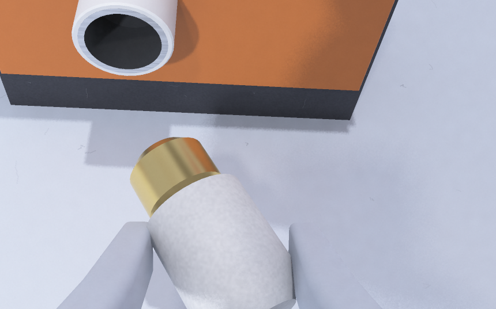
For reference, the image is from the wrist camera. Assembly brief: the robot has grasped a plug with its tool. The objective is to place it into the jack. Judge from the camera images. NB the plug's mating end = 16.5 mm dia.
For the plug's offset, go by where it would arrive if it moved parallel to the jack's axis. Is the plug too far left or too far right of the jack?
right

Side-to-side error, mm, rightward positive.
10.8 mm

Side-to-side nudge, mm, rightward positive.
-10.8 mm

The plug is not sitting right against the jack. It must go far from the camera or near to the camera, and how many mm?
Near to the camera, by 6.0 mm.

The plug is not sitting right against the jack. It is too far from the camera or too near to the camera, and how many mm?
Too far from the camera, by 6.0 mm.

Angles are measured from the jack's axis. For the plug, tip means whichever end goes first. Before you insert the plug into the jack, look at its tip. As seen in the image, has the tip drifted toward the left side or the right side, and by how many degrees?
The left side, 31 degrees
